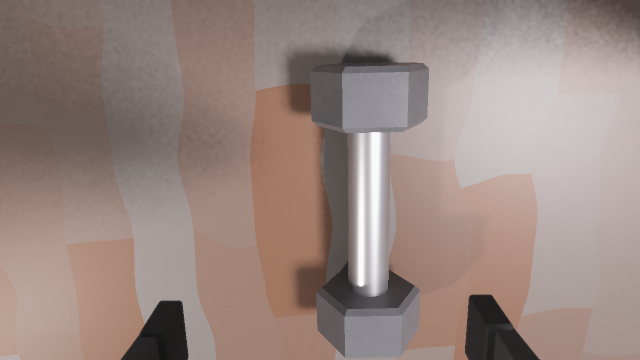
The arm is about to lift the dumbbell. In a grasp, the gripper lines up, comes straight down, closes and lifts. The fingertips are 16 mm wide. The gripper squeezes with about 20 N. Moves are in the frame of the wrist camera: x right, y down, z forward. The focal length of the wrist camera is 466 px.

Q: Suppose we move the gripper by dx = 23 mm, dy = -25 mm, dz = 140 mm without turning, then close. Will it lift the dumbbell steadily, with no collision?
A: Yes

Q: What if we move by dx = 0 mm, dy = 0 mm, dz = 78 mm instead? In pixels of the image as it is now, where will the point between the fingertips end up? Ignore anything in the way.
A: (324, 272)

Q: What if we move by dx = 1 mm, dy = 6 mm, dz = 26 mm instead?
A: (326, 320)
